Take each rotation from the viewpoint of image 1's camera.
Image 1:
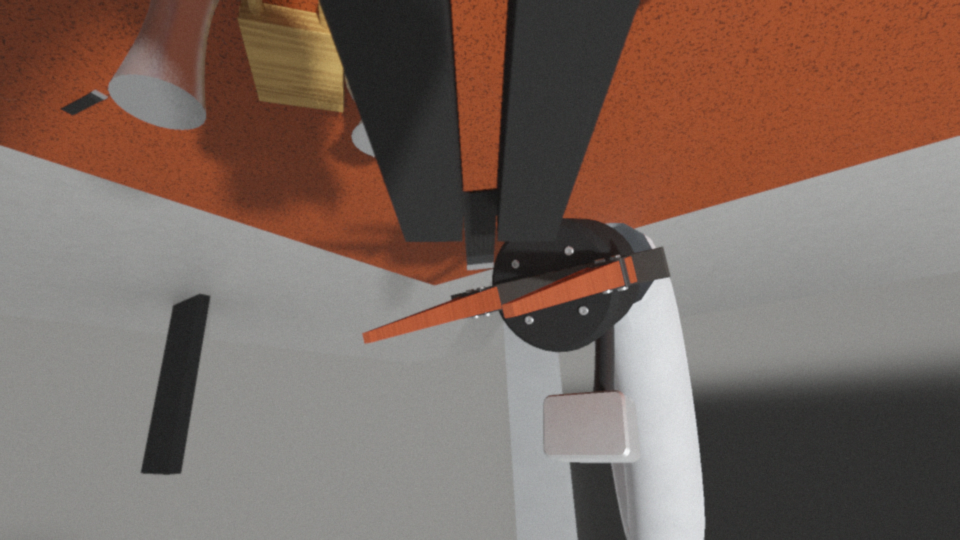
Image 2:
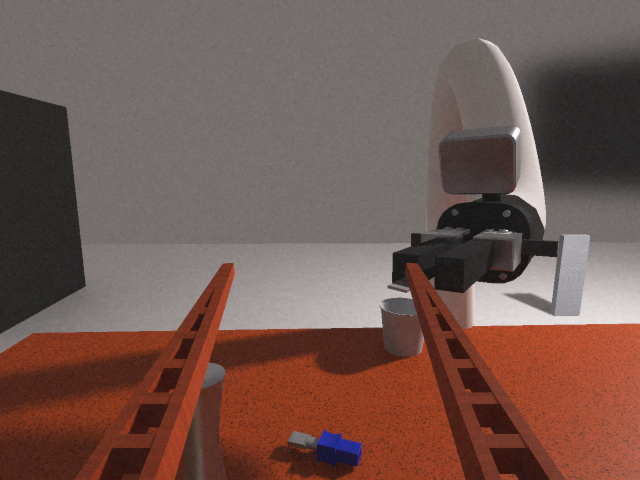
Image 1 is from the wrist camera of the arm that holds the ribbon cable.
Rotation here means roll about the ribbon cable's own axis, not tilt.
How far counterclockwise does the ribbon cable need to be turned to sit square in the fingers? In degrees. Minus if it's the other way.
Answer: -6
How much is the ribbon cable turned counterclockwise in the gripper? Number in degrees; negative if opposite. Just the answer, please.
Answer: 6
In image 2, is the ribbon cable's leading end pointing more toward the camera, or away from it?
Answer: toward
